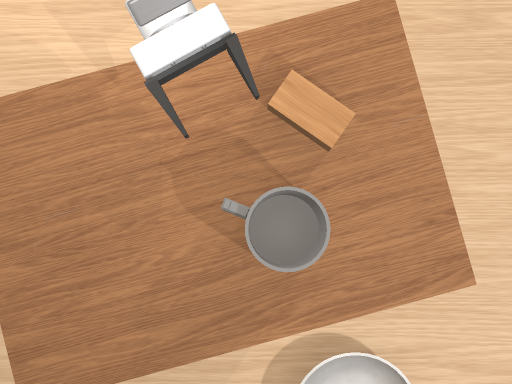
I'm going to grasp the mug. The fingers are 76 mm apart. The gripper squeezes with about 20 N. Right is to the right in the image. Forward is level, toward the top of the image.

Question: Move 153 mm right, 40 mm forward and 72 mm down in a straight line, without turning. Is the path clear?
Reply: No
